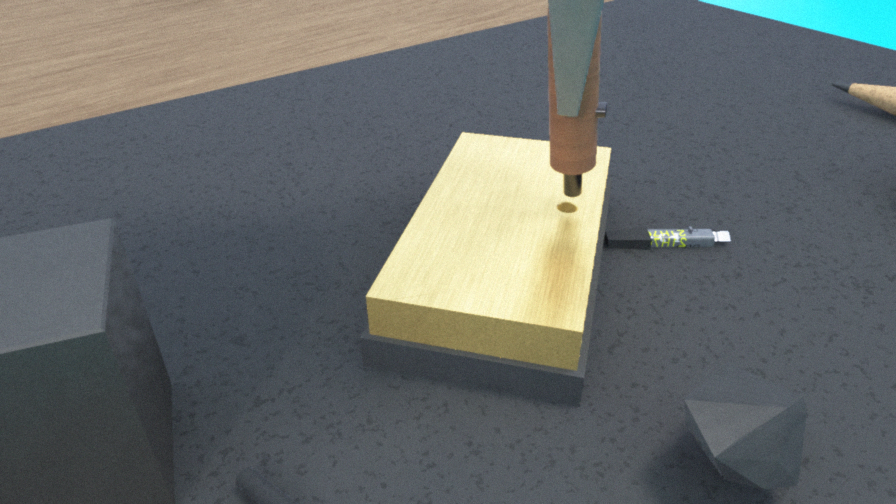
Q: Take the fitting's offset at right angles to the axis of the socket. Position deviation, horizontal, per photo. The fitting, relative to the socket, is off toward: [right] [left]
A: Right
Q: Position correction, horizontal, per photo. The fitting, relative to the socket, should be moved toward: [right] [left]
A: Left
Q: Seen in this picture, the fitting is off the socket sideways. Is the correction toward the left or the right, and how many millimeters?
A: Toward the left, 1 mm
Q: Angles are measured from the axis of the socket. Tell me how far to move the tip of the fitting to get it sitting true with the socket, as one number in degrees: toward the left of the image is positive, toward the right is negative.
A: 5°
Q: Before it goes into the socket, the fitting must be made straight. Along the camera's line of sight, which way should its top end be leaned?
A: Away from the camera
